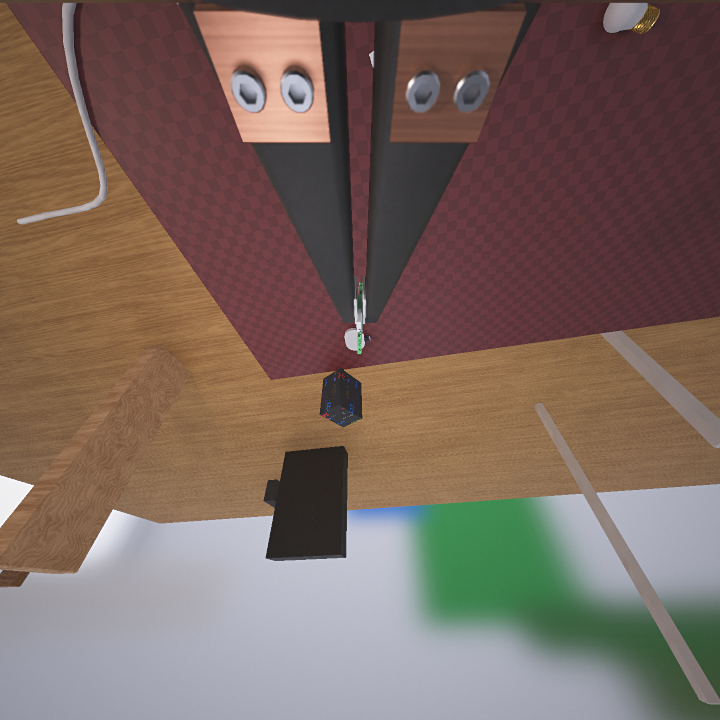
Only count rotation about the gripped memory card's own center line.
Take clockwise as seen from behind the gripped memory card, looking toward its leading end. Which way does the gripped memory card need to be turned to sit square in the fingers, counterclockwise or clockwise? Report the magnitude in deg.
2.6° counterclockwise
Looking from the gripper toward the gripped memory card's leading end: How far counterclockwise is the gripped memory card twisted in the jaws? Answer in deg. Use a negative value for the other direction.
-2.6
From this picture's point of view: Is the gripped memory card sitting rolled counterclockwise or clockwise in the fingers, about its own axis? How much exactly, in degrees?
2.6° clockwise
